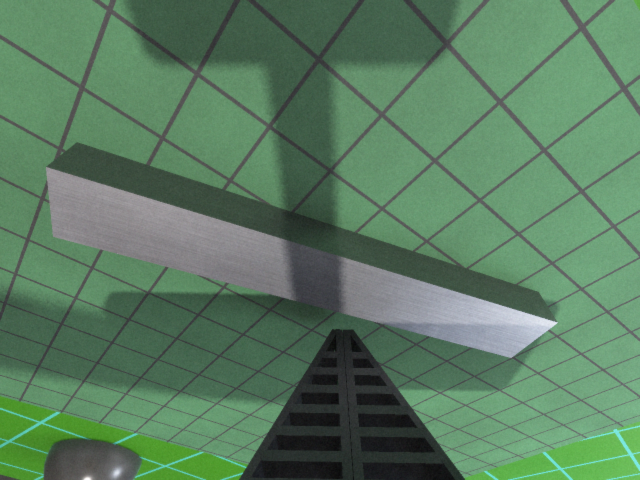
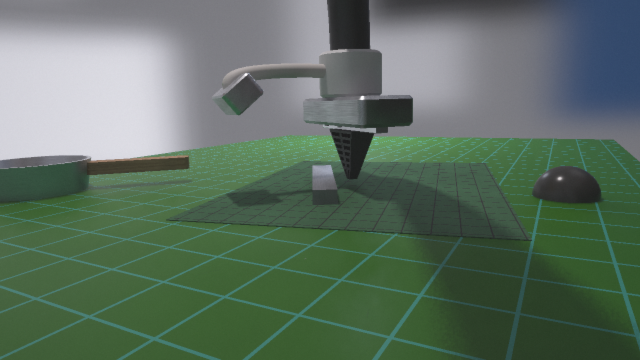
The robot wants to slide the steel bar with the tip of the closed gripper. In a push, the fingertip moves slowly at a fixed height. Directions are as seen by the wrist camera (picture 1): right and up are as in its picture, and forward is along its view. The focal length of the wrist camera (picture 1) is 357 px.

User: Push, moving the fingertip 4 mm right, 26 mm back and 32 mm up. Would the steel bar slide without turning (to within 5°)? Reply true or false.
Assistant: false

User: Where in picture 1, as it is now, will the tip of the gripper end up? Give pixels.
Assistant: [360, 253]

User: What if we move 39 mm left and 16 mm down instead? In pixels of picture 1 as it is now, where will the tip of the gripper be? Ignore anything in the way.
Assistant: [237, 378]

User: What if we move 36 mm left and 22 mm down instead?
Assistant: [245, 395]
